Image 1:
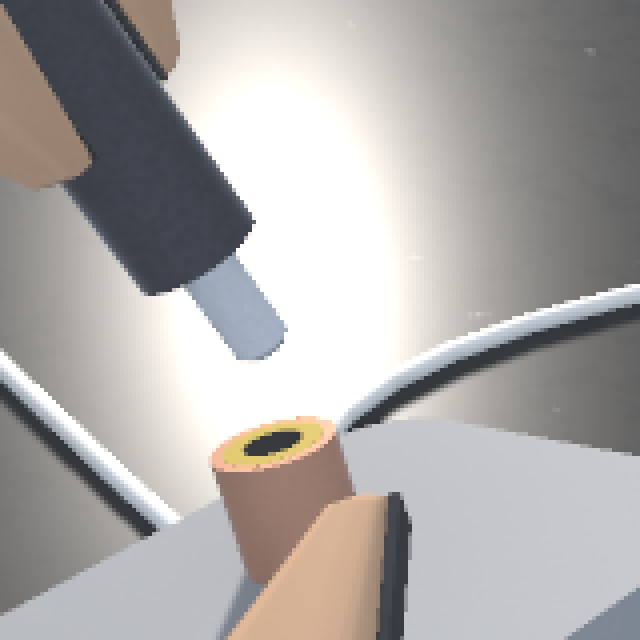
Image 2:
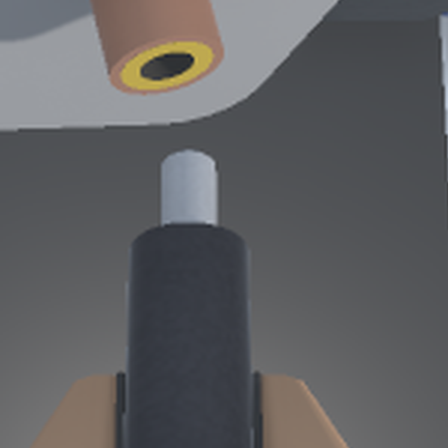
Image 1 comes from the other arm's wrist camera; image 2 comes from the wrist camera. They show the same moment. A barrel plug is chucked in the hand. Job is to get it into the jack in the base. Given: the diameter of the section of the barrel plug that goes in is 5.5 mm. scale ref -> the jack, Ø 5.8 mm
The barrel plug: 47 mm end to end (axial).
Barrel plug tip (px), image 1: (267, 349)
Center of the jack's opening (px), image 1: (273, 443)
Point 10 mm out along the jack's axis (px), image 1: (242, 345)
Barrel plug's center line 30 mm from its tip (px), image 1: (65, 72)
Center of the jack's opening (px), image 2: (167, 66)
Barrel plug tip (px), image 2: (188, 160)
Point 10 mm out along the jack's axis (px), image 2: (190, 155)
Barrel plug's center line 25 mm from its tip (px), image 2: (188, 383)
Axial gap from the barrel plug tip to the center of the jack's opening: 9.5 mm
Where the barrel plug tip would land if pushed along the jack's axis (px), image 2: (167, 77)
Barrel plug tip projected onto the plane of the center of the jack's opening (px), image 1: (295, 442)

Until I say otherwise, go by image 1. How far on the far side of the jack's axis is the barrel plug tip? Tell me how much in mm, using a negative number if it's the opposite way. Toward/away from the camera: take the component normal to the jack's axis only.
-1.4

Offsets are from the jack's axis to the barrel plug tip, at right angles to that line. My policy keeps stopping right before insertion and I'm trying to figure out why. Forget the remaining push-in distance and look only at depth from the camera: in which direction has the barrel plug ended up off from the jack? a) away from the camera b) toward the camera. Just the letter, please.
b

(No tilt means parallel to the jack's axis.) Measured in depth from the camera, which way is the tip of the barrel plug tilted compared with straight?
Away from the camera

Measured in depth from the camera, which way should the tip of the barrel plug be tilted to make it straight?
Toward the camera

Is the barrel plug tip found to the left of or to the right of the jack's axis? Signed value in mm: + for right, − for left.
2.0

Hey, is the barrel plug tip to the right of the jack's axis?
Yes

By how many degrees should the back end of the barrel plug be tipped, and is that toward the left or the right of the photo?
18°, toward the right.

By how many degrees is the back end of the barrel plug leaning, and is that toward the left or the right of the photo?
18°, toward the left.
